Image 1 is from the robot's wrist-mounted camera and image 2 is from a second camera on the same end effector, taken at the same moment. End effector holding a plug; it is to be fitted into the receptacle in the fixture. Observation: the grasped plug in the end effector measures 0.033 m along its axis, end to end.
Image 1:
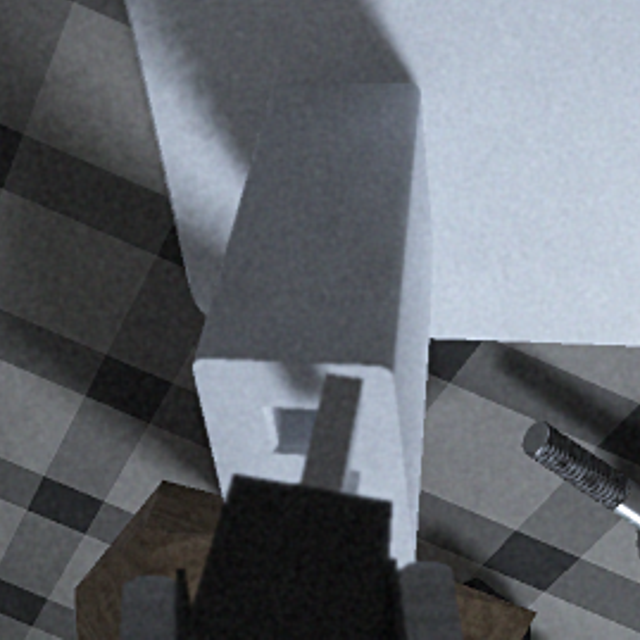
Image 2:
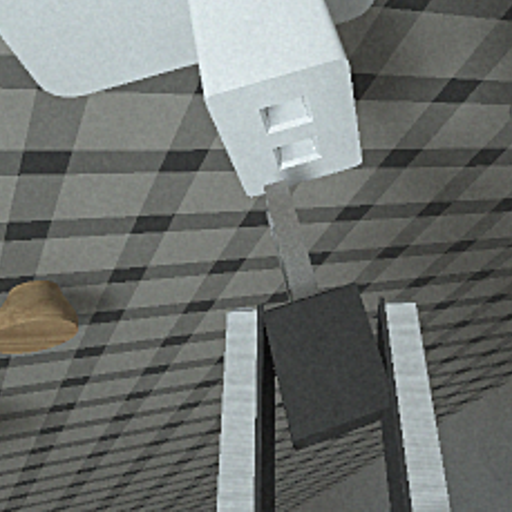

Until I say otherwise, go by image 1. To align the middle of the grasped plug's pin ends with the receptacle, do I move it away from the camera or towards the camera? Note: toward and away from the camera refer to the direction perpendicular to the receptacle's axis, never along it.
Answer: Away
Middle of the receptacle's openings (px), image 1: [308, 469]
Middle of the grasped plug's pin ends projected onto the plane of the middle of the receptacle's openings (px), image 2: [270, 176]
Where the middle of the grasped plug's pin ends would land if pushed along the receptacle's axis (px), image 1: [347, 402]
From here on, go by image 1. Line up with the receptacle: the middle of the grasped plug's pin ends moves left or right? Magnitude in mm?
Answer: Left, 3.0 mm
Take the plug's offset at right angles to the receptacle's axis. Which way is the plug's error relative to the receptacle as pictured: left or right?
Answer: Right
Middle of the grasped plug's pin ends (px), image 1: [343, 436]
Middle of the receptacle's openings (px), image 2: [292, 135]
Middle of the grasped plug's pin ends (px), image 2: [276, 199]
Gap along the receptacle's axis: 4.2 mm
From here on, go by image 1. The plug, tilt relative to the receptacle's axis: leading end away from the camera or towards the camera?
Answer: Away
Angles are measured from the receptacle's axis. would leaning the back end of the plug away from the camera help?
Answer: yes
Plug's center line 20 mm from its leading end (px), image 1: [306, 615]
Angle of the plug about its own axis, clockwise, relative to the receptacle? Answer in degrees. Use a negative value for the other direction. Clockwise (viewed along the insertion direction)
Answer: 6
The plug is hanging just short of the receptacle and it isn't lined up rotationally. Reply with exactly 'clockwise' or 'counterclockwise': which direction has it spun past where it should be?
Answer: clockwise
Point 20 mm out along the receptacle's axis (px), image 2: [327, 261]
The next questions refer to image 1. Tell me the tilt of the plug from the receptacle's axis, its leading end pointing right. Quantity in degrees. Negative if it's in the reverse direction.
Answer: 3
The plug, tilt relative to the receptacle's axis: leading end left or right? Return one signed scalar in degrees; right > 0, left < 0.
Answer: 3
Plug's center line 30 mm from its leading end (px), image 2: [334, 409]
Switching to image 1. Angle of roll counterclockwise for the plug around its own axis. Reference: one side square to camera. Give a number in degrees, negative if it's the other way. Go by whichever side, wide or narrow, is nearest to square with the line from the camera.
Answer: 8
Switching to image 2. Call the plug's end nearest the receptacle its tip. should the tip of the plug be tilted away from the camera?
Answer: yes
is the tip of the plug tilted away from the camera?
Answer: no
